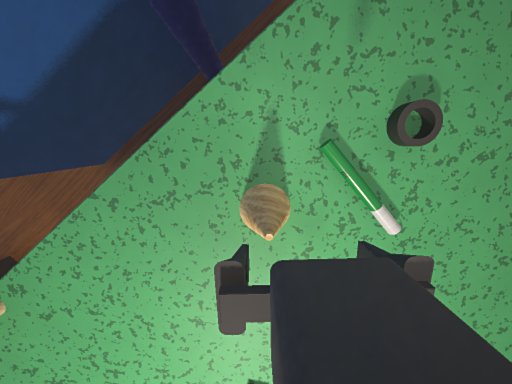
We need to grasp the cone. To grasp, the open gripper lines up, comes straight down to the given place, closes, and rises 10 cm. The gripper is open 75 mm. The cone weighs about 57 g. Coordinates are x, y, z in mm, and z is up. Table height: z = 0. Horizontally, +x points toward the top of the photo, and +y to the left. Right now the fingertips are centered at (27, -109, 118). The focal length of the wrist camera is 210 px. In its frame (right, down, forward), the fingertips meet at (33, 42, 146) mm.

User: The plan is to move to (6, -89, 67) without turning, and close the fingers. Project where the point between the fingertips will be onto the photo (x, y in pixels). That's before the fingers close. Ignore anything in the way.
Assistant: (269, 246)

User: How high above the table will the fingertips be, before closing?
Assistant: 67 mm

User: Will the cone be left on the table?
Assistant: Yes.
